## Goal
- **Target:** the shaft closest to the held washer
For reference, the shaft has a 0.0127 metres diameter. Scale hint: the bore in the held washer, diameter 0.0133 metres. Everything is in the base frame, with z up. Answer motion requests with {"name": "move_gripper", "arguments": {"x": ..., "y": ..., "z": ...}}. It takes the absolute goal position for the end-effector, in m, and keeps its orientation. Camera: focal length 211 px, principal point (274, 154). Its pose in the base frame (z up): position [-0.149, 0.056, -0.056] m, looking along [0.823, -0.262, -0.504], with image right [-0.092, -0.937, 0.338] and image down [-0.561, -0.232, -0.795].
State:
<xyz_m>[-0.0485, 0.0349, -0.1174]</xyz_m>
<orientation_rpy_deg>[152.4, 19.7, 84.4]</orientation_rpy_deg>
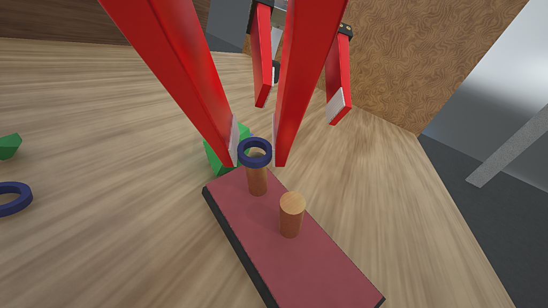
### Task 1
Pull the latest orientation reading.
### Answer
[152.4, 19.7, 84.4]

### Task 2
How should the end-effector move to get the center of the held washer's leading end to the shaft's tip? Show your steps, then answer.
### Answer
Now at [-0.0485, 0.0349, -0.1174]
Move by [0.0007, -0.0012, -0.0033]
x: -0.0485 + 0.0007 = -0.0478
y: 0.0349 - 0.0012 = 0.0337
z: -0.1174 - 0.0033 = -0.1207
Final answer: {"name": "move_gripper", "arguments": {"x": -0.0478, "y": 0.0337, "z": -0.1207}}

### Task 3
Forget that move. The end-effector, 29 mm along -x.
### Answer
{"name": "move_gripper", "arguments": {"x": -0.0775, "y": 0.0349, "z": -0.1174}}
